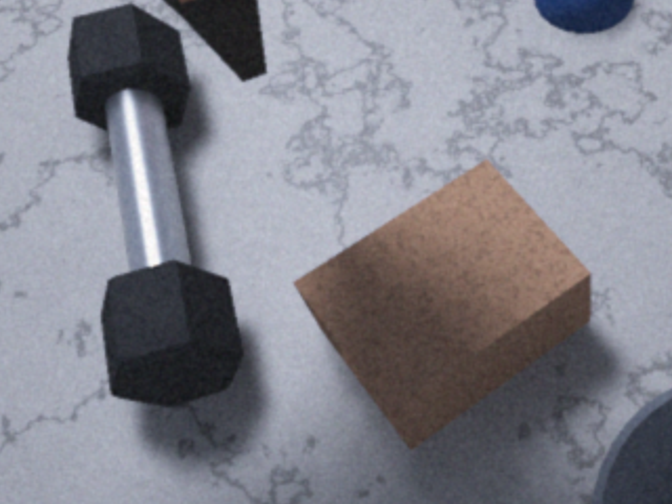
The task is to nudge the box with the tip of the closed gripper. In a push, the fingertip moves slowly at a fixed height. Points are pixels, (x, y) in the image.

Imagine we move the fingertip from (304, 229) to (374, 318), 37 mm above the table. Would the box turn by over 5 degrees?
Yes.

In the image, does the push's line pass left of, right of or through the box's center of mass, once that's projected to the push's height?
Left of it

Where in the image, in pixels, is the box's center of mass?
(449, 302)
